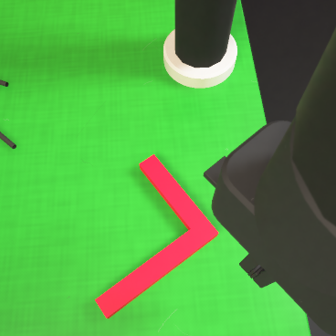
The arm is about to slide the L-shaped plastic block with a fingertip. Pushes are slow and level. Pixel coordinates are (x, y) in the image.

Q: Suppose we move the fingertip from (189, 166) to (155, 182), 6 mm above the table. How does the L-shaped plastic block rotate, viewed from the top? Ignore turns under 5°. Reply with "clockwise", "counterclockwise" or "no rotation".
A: counterclockwise
